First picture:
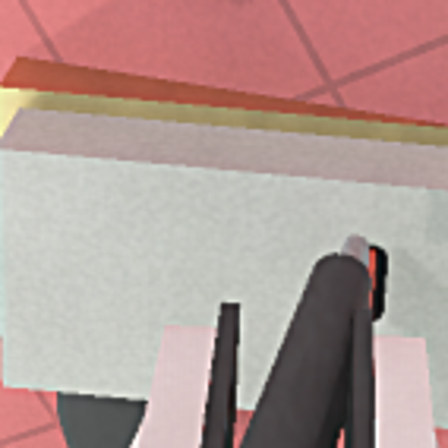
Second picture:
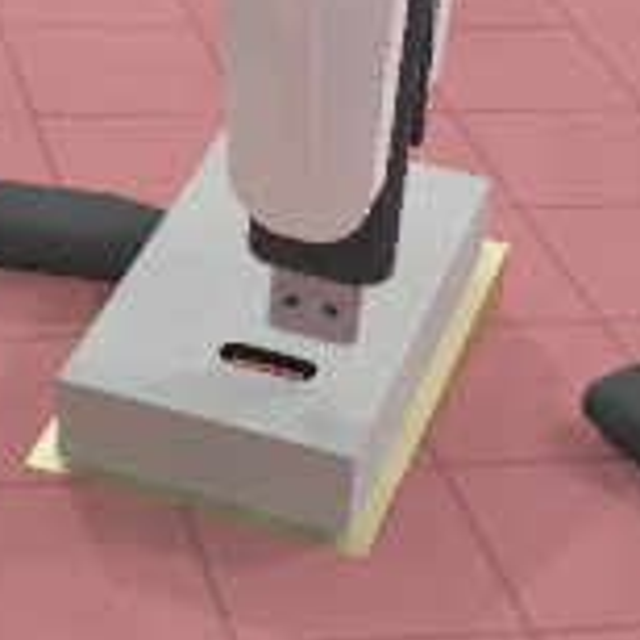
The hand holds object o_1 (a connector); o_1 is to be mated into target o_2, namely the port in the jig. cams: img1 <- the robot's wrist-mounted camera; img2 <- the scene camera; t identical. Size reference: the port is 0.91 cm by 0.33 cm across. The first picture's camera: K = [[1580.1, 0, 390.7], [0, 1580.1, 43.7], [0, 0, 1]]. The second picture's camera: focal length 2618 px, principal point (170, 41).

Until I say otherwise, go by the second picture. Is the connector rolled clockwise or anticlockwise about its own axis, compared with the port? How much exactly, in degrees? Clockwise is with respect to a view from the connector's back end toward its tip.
0 degrees
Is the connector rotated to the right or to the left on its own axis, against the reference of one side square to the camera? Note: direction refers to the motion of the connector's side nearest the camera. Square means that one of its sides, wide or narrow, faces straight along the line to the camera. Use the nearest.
left
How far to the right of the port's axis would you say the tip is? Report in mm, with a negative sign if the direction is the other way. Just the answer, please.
4
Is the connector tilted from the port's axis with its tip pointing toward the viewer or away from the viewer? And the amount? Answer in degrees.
6 degrees toward
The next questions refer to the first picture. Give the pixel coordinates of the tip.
(355, 271)
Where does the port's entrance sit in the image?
(369, 284)
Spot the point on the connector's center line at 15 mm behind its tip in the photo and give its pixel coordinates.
(321, 363)
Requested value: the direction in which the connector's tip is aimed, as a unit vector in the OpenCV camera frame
[0.17, -0.40, 0.90]
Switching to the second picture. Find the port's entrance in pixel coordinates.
(267, 361)
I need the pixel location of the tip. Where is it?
(311, 332)
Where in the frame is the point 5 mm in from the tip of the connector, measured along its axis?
(317, 282)
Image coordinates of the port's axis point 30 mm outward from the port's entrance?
(287, 71)
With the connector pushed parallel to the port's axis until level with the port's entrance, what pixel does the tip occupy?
(309, 362)
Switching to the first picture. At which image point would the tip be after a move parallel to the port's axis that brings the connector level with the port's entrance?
(357, 252)
